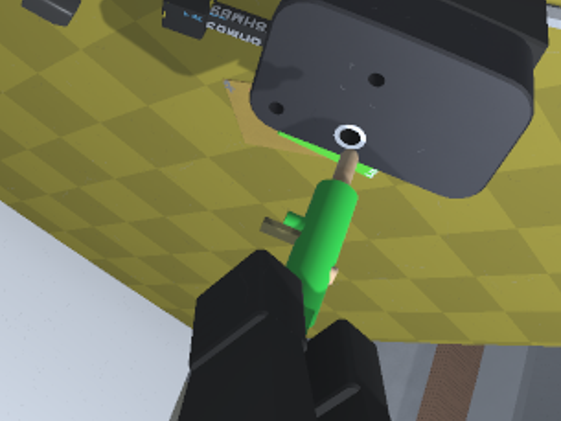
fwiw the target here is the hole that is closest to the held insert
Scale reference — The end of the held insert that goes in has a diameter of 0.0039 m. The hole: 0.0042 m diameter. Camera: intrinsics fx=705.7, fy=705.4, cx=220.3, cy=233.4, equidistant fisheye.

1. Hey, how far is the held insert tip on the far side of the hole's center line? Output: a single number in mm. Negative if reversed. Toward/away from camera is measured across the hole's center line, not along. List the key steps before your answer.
Tip at [351, 152], hole at [376, 80]
Gap along the axis ≈ 27.3 mm
Pushed straight in, it lands at [372, 77]
Its miss has a component of 1.4 px to the near side
Scale that way ≈ 3.28 px/mm
Offset = 1.4 / 3.28 = 0.4 mm
So: -0.4
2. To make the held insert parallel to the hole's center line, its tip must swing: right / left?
Left
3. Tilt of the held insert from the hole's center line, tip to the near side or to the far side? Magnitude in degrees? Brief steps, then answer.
If it were straight, the held insert would be seen about 44° from end-on
It's seen about 51° from end-on
Its rear end leans 51 - 44 = 7° to the far side, so its tip points to the near side
So: Near side, 7°
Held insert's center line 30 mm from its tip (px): [309, 269]
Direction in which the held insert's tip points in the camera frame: [0.36, -0.79, 0.49]
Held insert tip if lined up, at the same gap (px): [355, 155]
